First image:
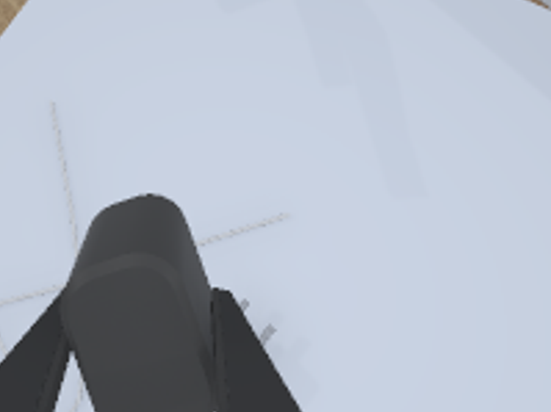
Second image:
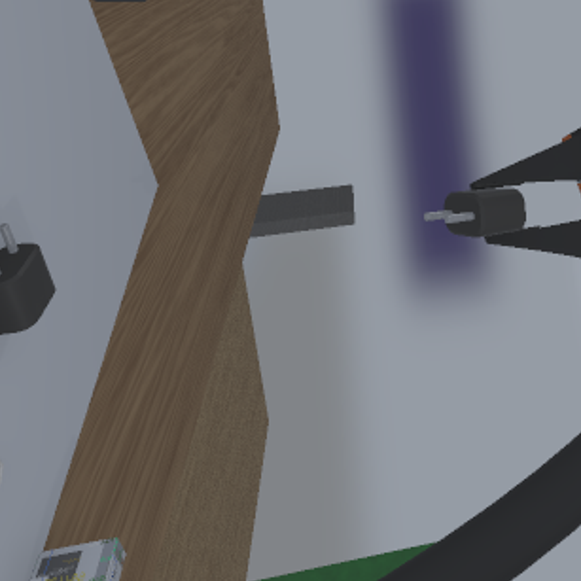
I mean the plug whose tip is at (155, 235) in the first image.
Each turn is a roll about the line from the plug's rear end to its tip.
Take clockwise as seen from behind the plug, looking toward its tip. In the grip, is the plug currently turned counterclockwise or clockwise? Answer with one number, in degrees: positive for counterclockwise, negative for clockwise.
20
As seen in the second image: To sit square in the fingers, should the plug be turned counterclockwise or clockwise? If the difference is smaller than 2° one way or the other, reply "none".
counterclockwise
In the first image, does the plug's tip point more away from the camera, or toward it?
away
